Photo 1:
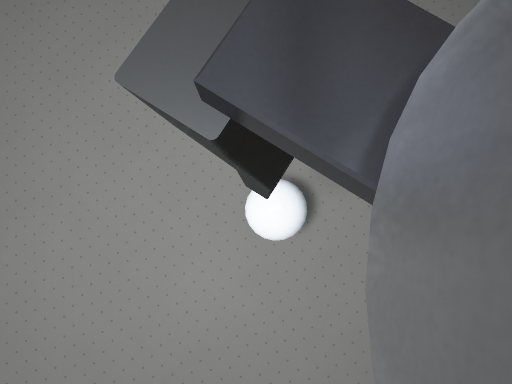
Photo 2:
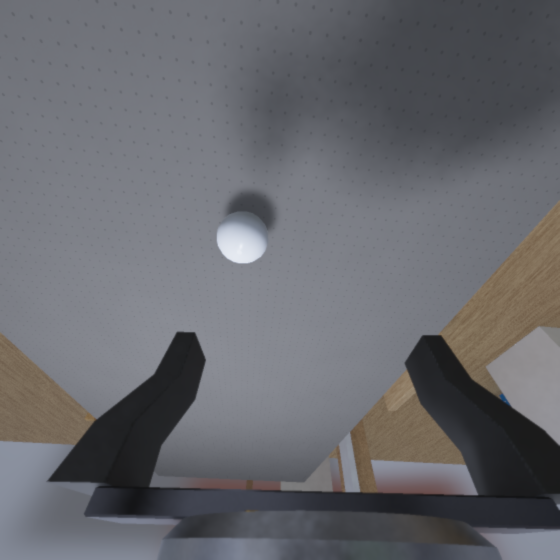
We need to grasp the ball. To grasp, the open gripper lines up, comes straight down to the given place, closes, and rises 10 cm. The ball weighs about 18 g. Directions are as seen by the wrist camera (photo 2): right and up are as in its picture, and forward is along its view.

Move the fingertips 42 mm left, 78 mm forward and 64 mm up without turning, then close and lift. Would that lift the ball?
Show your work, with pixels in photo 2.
Open fingertips: (179, 235) and (302, 236)
Their height above the table: 16 mm
Way in: clear.
The fingers overlap it by 22 mm from their tips.
Width at the pads: 37 mm
Once gripped, the pads press on it head-on.
Weight: about 18 g
Center of mass: (243, 237), 1 mm horizontally from the middle of where it's gripped
The pads can hold that.
Answer: Yes
